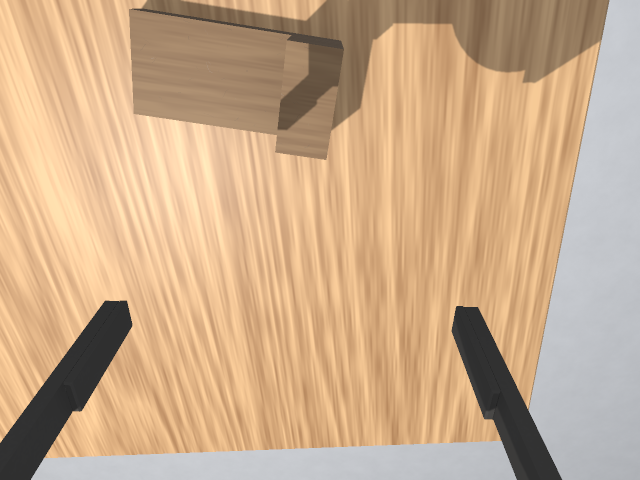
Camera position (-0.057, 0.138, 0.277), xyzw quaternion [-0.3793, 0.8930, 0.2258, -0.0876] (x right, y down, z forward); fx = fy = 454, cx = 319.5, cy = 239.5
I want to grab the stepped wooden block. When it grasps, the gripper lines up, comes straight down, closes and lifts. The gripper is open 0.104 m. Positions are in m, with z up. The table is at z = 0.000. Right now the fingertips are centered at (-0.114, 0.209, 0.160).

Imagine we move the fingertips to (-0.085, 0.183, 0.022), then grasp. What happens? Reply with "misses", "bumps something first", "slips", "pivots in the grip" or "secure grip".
secure grip
